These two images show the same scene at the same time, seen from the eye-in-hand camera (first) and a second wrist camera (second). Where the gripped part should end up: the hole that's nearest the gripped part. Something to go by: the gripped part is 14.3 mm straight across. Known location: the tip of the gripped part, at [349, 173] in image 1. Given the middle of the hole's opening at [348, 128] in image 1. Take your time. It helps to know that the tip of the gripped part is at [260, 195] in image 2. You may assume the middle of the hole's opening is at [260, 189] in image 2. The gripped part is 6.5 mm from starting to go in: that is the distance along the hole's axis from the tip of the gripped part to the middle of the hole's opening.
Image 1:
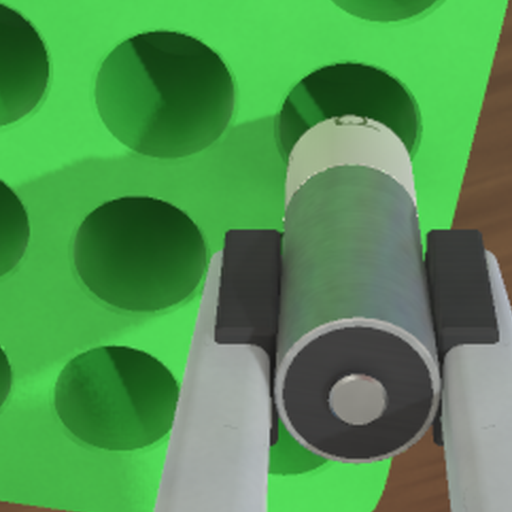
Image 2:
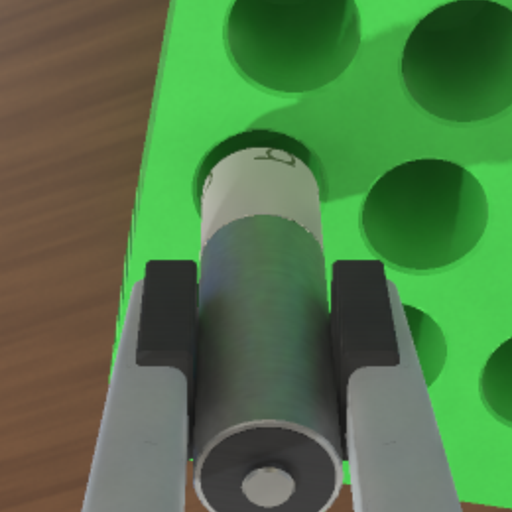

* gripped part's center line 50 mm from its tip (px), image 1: [357, 394]
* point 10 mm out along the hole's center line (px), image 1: [349, 167]
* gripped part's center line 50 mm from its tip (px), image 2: [268, 480]
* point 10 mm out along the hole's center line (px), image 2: [261, 227]
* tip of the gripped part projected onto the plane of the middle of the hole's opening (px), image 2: [259, 172]
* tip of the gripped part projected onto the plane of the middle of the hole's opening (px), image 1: [348, 148]
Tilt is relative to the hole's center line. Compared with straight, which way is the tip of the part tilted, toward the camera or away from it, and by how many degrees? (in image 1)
Away from the camera, 5°
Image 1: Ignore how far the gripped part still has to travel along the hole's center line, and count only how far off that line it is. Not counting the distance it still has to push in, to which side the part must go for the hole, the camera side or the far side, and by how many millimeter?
To the camera side, 3 mm.
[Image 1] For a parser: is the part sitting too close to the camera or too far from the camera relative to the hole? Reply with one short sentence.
It is too far from the camera.
